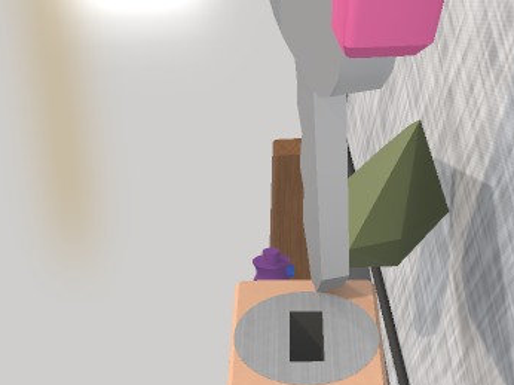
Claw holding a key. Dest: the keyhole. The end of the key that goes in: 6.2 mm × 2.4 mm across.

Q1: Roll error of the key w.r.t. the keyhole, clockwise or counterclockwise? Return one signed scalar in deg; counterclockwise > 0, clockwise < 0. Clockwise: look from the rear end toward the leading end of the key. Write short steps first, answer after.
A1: Across its leading end, its midline runs from (313, 285) to (340, 280)
Matched to the keyhole, that would run from (313, 283) to (340, 282)
So it's rolled about 13° counterclockwise
=> 13

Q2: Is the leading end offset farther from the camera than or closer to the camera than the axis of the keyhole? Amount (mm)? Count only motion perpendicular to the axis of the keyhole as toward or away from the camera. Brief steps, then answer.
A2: Leading end at (327, 283), keyhole at (306, 335)
Gap along the axis ≈ 0.2 mm
Pushed straight in, it lands at (327, 285)
Its miss has a component of 50.5 px farther from the camera
Scale that way ≈ 7.13 px/mm
Offset = 50.5 / 7.13 = 7.1 mm
=> 7.1 mm farther

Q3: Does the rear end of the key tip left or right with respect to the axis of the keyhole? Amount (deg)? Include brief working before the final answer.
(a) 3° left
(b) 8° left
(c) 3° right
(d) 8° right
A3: Leading end at (327, 283)
20 mm back along its center line: (318, 72)
If it were straight, that would be at (331, 67)
The difference has a component of 13.0 px left
At about 13.44 px/mm, that's 13.0 / 13.44 = 1.0 mm
Its rear end leans asin(1.0 / 20) = 3° that way, so its leading end points right
=> a

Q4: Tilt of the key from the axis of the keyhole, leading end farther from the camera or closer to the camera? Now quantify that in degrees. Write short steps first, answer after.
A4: If it were straight, the key would be seen about 54° from end-on
It's seen about 51° from end-on
Its rear end leans 54 - 51 = 3° closer to the camera, so its leading end points farther from the camera
=> 3° farther

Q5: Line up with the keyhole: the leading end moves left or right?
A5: left
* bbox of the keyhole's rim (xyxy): [289, 311, 324, 362]
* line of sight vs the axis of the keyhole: 50°
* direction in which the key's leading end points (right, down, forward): [0.05, 0.72, 0.69]
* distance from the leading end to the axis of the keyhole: 7.3 mm
